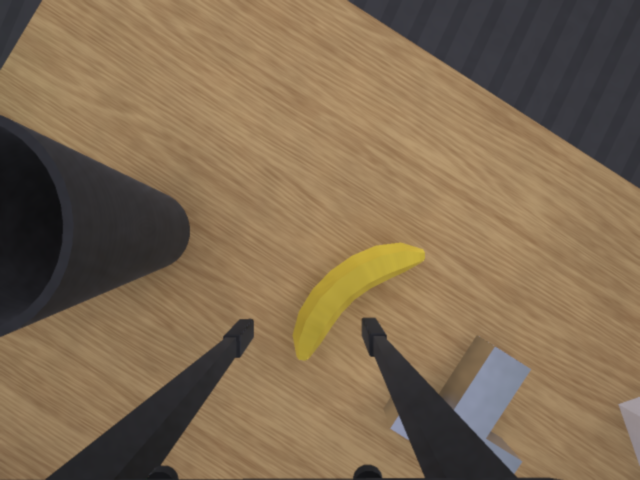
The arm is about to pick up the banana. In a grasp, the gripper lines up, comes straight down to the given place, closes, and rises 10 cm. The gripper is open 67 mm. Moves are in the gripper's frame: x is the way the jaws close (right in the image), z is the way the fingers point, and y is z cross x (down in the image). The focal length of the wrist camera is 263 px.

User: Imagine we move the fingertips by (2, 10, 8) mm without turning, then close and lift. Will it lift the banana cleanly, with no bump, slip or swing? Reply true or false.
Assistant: false

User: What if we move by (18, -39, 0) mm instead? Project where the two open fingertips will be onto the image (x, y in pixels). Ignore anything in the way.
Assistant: (282, 265) and (390, 264)
